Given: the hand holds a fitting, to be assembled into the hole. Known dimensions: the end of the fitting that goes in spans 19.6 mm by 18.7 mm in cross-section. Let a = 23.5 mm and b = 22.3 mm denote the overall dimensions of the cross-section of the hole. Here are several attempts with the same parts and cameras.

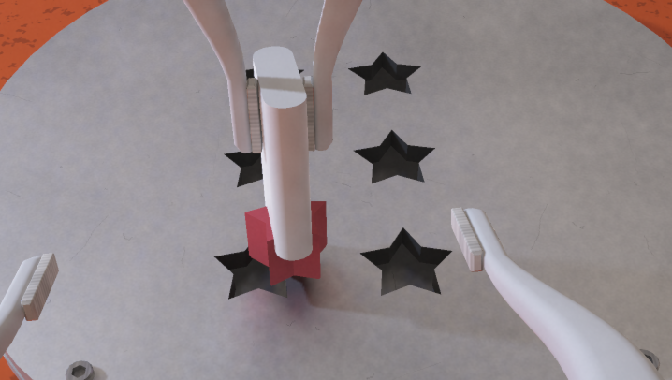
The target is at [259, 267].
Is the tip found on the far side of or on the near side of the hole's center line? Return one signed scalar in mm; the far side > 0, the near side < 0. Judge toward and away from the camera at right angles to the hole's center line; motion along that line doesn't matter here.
-2

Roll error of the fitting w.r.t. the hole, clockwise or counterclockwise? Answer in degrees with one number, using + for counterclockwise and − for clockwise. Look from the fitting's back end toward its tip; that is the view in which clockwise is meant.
10
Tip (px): [290, 260]

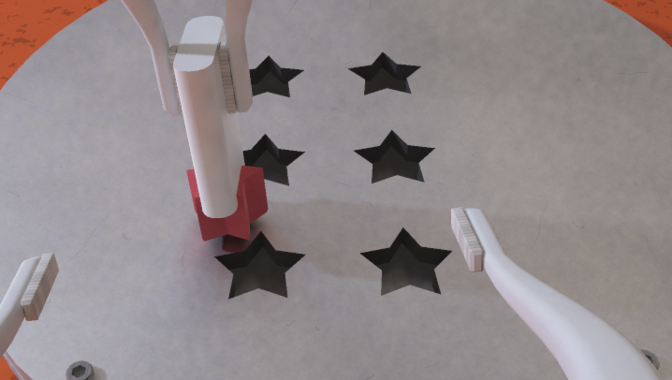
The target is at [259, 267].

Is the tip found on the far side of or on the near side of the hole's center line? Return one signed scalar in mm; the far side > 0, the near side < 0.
16

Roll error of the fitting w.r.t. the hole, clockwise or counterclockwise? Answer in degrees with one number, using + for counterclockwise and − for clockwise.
-3
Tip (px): [230, 220]

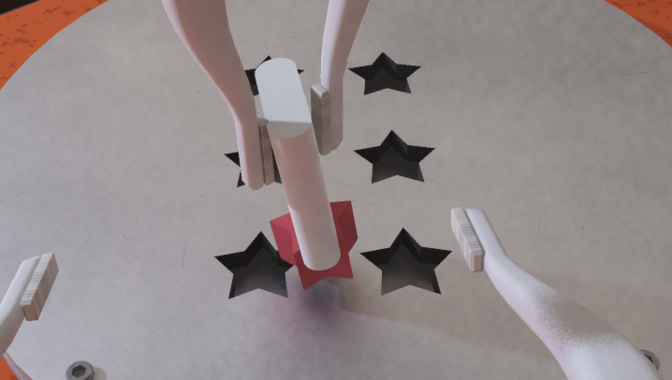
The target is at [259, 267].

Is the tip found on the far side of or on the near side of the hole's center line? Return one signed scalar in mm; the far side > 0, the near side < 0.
-3

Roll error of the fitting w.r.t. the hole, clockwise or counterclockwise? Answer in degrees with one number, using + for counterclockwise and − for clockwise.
10
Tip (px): [322, 259]

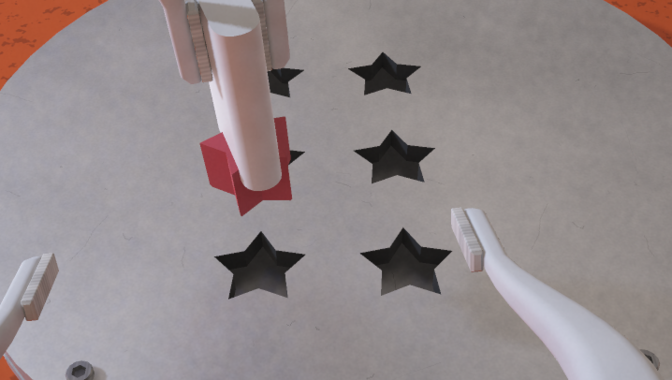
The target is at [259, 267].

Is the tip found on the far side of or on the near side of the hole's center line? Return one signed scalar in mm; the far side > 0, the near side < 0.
2

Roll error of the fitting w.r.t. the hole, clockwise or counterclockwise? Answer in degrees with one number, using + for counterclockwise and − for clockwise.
20
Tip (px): [255, 183]

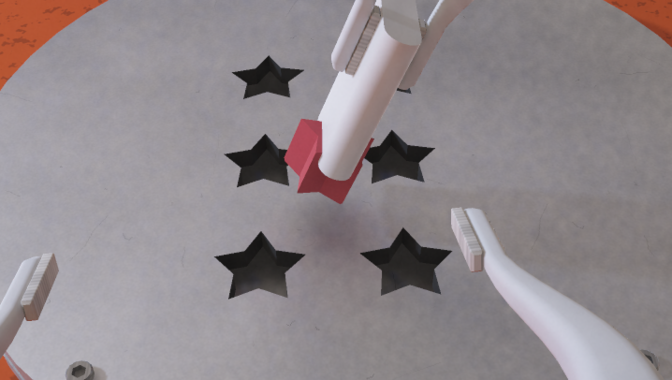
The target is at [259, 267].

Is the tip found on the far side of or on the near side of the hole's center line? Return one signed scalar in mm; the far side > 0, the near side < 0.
21

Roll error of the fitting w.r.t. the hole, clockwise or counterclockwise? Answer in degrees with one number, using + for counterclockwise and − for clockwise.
-1
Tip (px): [318, 177]

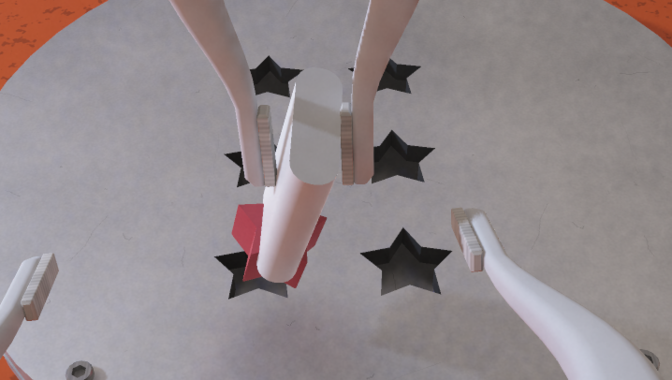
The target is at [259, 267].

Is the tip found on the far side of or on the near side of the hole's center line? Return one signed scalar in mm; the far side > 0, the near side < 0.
-9

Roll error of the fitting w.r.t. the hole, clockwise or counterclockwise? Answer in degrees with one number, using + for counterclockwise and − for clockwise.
-3
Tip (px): [271, 253]
